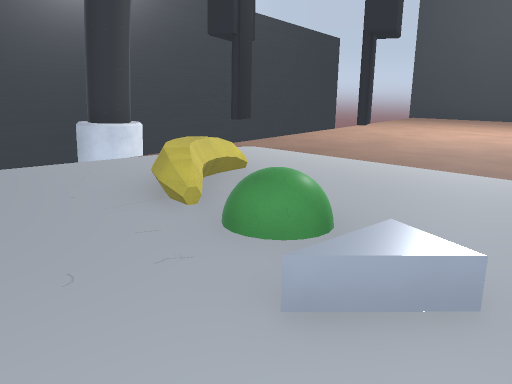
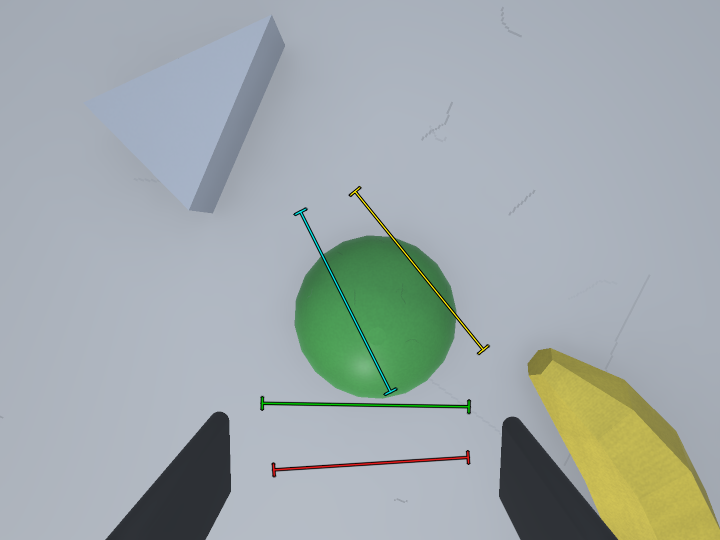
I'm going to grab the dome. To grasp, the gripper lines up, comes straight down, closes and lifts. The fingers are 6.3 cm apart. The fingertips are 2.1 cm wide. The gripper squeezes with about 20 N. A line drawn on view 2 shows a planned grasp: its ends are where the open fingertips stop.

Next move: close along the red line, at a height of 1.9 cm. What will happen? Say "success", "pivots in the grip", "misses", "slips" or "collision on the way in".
misses
